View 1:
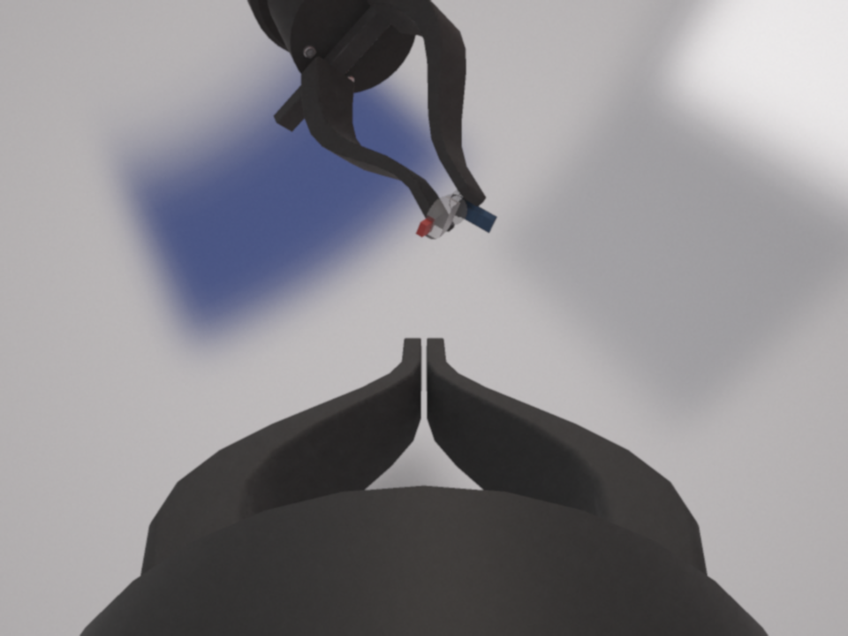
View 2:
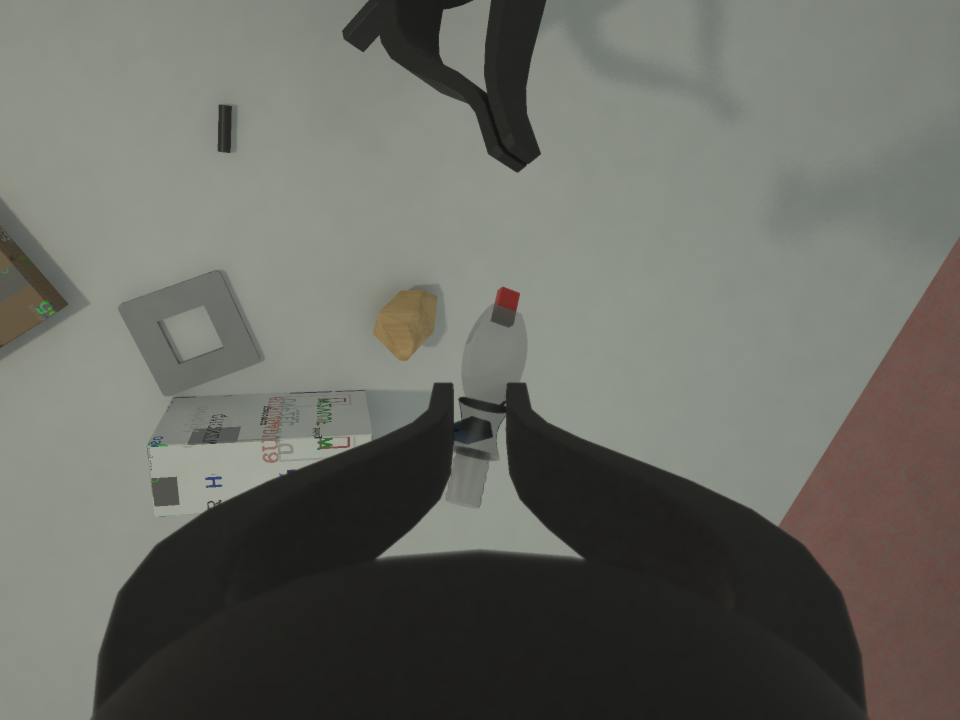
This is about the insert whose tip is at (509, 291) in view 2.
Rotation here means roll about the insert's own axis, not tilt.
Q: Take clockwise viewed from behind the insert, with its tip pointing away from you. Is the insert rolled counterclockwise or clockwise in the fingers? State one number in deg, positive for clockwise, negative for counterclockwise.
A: +22.6
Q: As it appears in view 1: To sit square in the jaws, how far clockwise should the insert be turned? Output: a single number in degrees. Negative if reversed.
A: +22.6
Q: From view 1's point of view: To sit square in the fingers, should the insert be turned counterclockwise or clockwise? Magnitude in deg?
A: clockwise, 22.6°
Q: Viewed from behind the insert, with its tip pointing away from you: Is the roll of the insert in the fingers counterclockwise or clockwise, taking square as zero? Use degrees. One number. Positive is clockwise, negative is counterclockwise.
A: +22.6
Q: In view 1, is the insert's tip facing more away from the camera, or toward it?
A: toward
